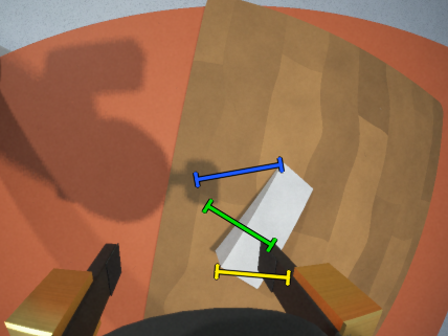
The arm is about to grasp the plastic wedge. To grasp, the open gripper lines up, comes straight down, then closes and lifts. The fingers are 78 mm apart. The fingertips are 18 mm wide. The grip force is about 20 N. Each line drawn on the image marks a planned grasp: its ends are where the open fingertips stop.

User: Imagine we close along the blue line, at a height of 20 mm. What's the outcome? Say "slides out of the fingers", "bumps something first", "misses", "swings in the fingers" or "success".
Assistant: misses
